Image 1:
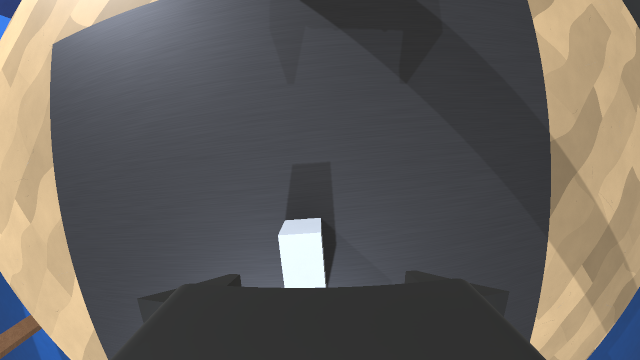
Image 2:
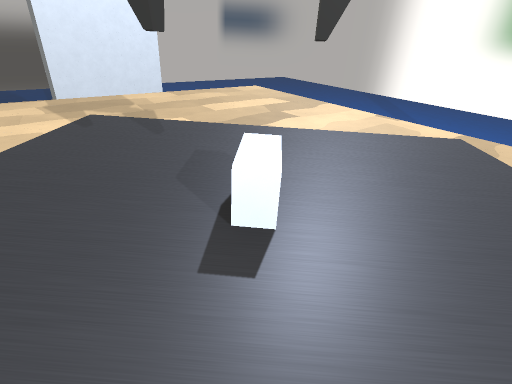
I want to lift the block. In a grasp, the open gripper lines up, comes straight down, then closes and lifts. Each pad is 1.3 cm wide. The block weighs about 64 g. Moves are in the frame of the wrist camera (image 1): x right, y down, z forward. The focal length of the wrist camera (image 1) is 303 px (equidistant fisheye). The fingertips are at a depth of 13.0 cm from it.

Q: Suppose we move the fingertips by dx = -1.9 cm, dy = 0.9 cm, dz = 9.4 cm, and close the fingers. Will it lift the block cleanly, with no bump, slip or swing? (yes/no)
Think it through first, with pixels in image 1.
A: Open fingertips: [248, 254] and [345, 254]
Their height above the table: 1.1 cm
Way in: clear.
The fingers overlap it by 2.9 cm from their tips.
Width at the pads: 2.7 cm
Once gripped, the pads press on it head-on.
Weight: about 64 g
Center of mass: [305, 267], 0.6 cm horizontally from the middle of where it's gripped
The pads can hold that.
Answer: yes
